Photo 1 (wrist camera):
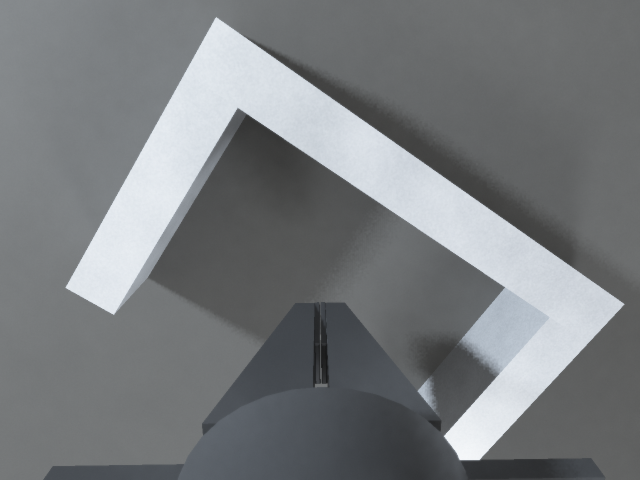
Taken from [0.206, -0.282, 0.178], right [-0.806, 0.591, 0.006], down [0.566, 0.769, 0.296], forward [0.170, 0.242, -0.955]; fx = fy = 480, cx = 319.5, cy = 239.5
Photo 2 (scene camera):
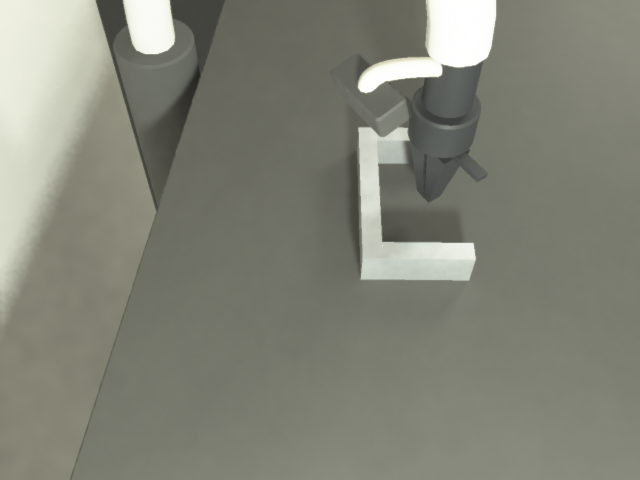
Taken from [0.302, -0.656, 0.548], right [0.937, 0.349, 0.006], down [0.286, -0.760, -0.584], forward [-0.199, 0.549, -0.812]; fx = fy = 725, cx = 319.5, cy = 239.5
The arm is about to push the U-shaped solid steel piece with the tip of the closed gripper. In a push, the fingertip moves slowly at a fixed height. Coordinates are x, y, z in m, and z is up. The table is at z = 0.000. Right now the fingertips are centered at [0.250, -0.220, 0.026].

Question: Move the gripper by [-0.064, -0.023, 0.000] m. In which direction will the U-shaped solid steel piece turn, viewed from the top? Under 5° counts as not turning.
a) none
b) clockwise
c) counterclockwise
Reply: a
